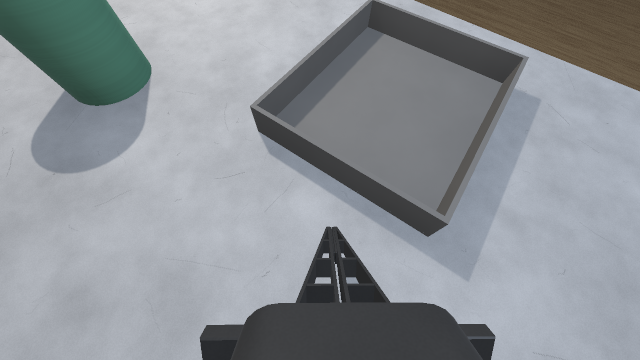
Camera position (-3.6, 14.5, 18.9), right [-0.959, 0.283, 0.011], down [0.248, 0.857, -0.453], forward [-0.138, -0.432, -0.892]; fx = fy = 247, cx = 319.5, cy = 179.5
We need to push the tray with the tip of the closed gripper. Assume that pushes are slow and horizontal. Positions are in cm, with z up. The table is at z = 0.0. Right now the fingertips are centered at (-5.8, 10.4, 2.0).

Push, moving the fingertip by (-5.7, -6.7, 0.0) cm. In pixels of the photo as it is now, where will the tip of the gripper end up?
(372, 136)

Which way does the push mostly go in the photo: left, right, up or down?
up

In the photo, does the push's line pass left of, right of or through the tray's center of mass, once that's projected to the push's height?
Through it

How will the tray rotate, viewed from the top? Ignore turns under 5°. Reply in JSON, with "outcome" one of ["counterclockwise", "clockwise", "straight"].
{"outcome": "straight"}

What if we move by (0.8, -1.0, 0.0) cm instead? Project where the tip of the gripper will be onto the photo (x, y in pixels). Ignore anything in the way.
(316, 221)

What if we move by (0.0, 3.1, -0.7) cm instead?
(345, 279)

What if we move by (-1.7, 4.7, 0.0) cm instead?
(380, 295)

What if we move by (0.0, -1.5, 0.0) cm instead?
(325, 211)

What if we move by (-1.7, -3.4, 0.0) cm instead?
(339, 182)
